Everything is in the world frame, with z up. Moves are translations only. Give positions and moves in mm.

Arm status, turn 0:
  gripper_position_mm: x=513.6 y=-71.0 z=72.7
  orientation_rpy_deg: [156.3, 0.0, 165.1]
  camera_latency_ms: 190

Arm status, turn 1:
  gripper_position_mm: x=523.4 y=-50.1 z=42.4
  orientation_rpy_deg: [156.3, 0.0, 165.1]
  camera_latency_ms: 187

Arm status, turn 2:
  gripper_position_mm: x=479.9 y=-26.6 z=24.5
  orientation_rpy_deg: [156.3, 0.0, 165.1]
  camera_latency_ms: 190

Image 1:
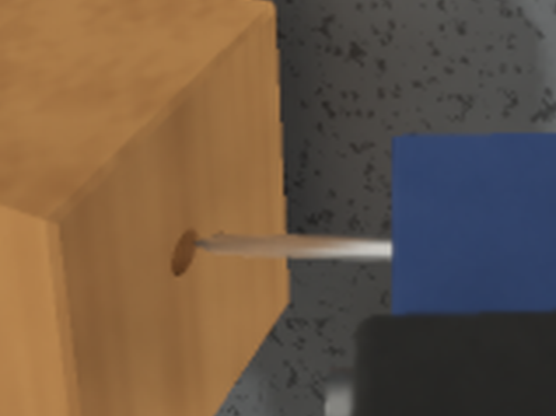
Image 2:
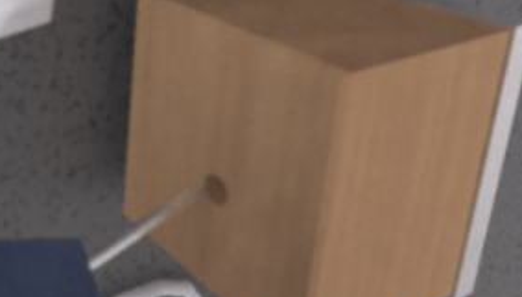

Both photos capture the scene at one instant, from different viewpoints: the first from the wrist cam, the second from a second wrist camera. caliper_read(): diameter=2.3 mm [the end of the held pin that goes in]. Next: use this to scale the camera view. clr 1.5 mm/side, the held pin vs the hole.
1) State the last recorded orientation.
[156.3, 0.0, 165.1]
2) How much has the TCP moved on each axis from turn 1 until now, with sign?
x=-43.5 y=23.5 z=-17.9
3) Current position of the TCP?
x=479.9 y=-26.6 z=24.5
